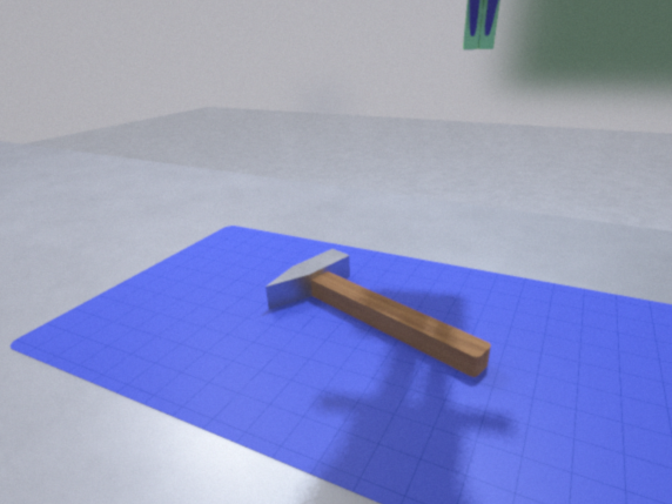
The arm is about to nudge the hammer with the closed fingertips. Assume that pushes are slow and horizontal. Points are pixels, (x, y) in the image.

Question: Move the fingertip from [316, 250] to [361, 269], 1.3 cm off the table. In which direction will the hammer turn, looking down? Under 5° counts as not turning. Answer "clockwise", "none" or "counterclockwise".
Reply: clockwise

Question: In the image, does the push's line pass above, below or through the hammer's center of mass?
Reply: Above it

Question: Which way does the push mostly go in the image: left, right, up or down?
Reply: right
